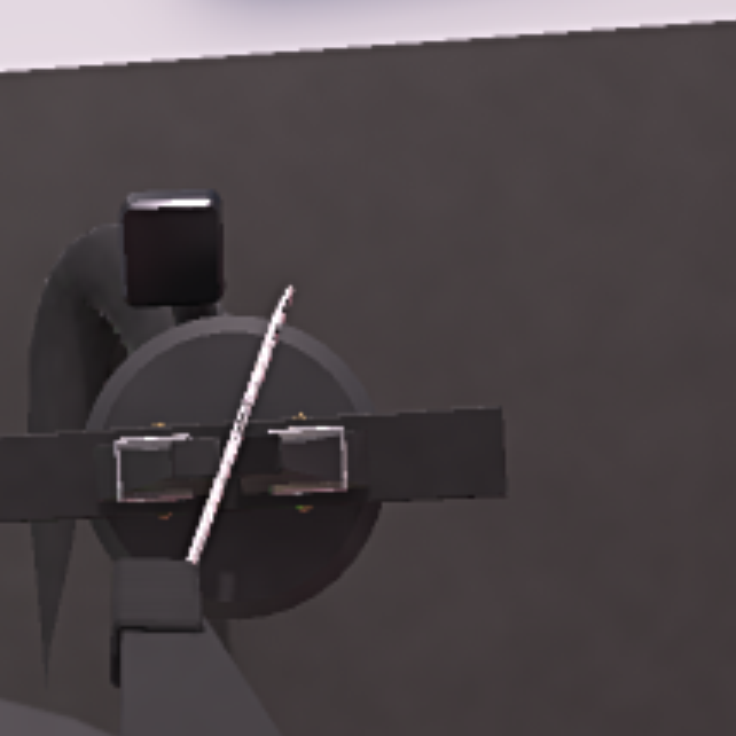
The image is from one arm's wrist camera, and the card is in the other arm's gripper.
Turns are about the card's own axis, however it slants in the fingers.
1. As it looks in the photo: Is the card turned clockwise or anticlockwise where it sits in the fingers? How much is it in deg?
23° clockwise
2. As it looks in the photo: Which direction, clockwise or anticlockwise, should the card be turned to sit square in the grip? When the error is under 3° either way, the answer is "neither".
Anticlockwise
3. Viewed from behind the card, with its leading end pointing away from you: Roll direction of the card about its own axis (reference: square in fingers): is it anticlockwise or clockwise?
Anticlockwise
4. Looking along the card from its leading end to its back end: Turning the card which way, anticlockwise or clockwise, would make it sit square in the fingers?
Anticlockwise
